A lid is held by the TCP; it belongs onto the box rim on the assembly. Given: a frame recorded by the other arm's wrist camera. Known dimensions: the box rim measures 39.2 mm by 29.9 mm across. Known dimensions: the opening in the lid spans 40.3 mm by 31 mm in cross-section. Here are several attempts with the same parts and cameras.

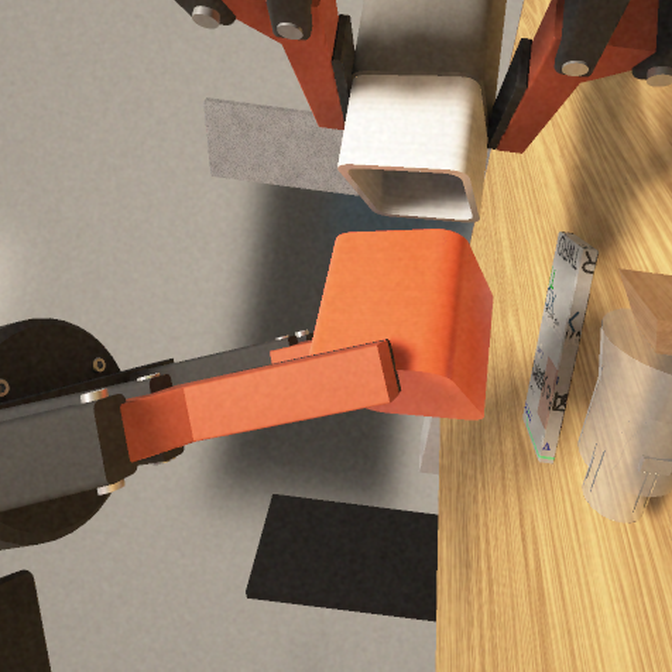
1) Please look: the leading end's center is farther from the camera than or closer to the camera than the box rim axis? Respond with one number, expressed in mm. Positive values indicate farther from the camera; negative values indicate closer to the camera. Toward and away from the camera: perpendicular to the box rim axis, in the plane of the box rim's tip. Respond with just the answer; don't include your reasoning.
13
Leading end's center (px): [419, 270]
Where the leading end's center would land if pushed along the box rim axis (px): [426, 213]
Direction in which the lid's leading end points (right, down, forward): [0.15, -0.88, 0.45]

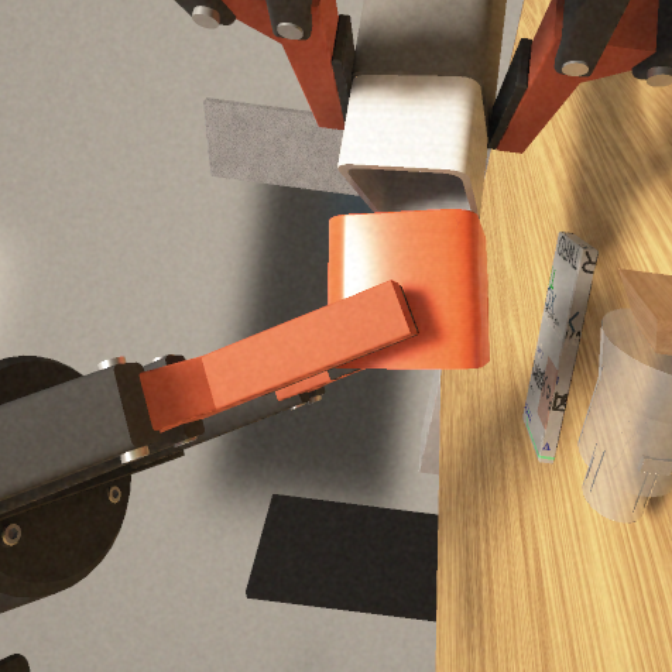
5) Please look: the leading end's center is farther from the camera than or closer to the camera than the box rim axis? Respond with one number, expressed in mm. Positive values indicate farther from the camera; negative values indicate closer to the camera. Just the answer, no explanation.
4
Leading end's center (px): [414, 229]
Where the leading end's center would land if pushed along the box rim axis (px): [418, 201]
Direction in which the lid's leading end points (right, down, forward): [-0.01, -0.99, 0.16]

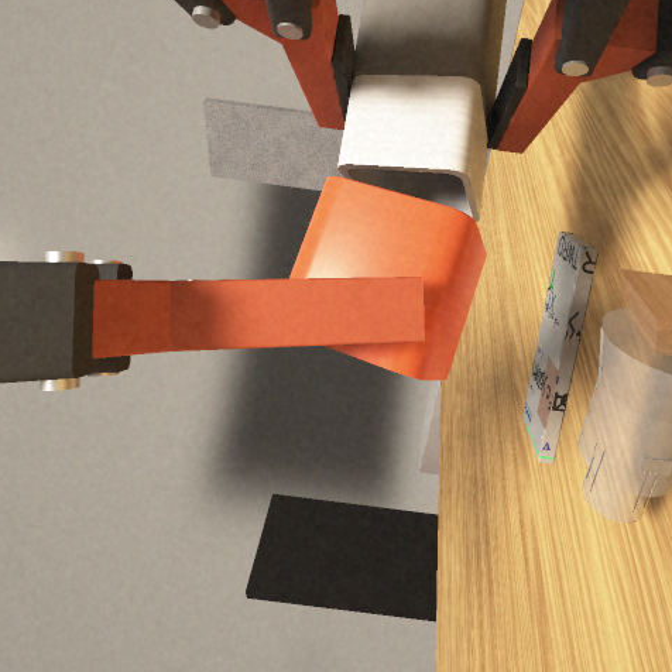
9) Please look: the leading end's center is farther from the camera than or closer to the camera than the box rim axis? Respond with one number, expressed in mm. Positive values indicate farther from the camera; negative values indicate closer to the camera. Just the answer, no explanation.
-5
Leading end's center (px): [414, 220]
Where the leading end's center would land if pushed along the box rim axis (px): [418, 190]
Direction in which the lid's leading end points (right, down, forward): [0.32, -0.93, 0.15]

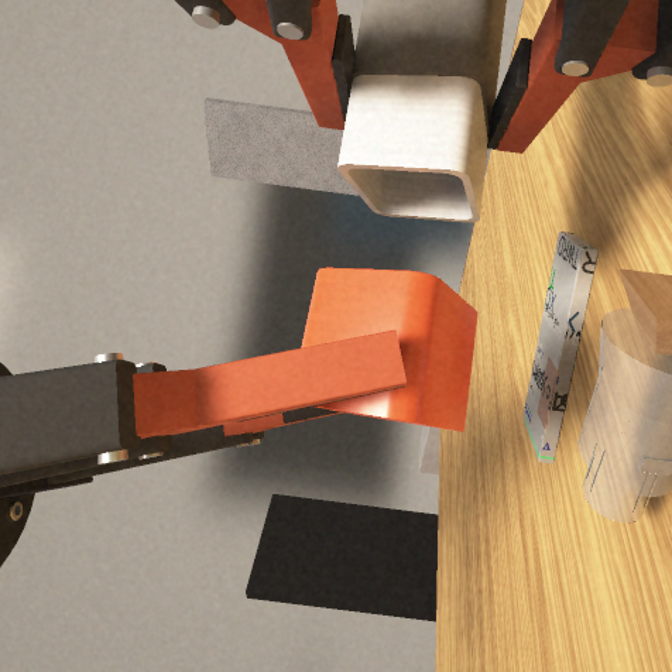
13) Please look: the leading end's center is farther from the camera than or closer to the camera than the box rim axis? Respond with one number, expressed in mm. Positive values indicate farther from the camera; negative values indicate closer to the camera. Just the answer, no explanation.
19
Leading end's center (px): [402, 293]
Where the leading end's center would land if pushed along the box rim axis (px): [413, 217]
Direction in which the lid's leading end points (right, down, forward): [0.16, -0.94, 0.30]
